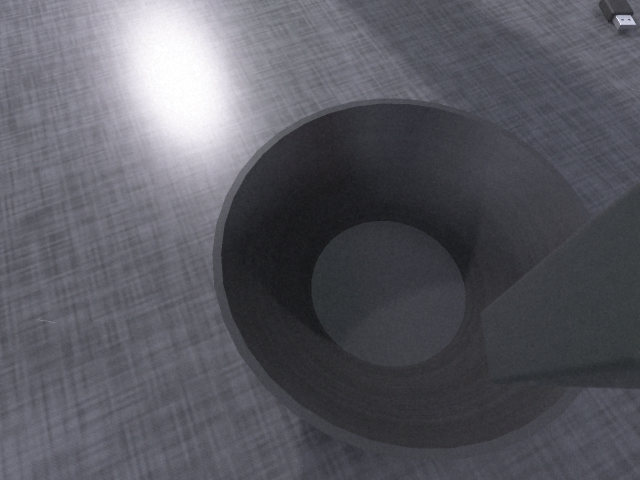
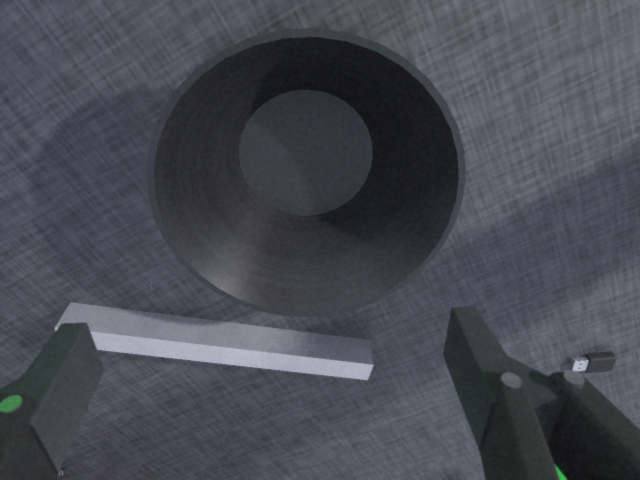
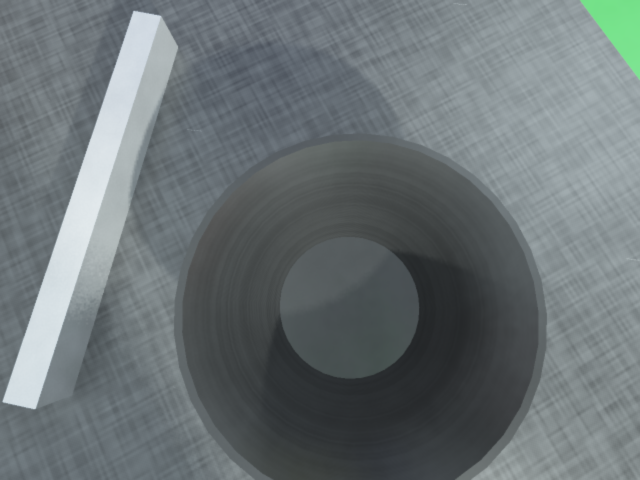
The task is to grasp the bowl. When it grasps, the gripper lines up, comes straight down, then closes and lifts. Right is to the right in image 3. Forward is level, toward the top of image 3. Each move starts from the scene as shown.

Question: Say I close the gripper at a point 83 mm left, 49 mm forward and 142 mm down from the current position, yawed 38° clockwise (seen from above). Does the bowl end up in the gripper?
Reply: No.

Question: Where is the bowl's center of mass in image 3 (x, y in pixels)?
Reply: [353, 305]

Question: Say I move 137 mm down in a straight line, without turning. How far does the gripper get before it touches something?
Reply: About 111 mm

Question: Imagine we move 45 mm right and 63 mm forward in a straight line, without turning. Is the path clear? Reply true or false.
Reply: true

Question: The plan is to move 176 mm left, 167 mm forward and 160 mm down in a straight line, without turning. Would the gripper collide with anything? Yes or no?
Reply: Yes
